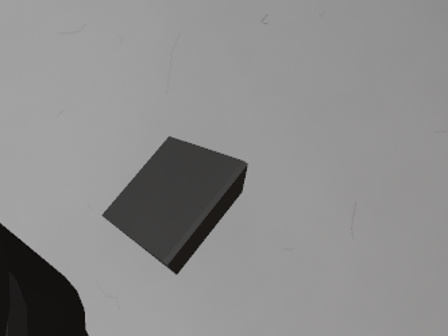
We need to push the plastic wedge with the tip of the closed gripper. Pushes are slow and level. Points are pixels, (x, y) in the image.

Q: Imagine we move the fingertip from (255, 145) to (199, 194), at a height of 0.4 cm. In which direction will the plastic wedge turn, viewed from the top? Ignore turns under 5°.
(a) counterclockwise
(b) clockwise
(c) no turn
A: c
